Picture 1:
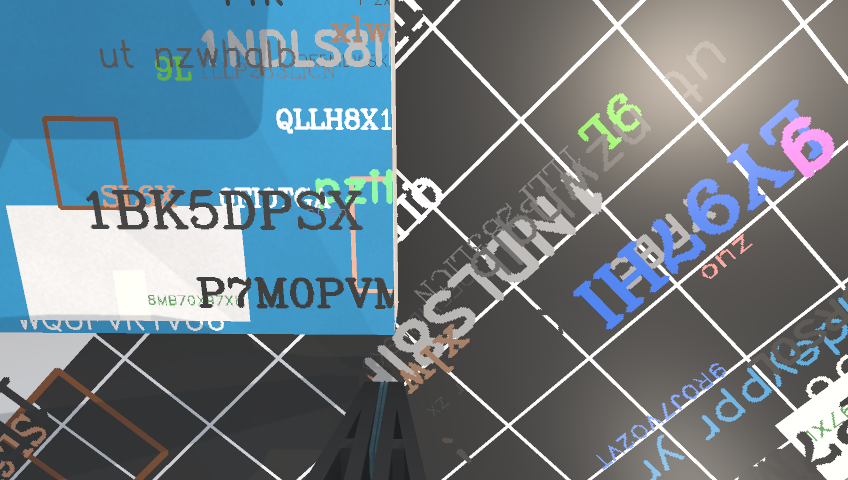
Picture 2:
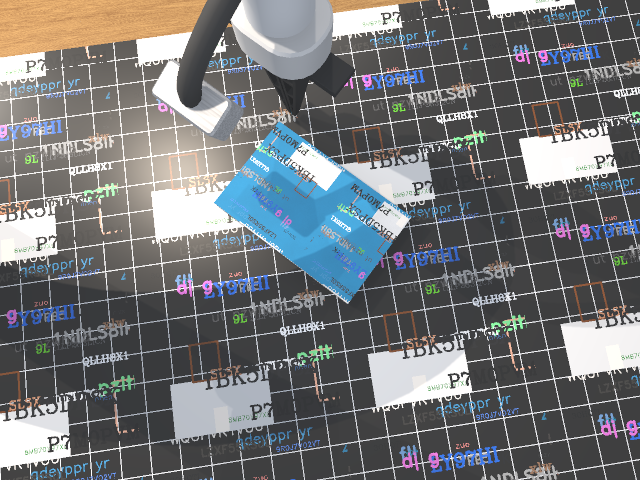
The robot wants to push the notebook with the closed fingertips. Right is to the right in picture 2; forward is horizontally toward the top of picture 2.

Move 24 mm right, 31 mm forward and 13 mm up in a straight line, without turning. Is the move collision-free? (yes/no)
yes
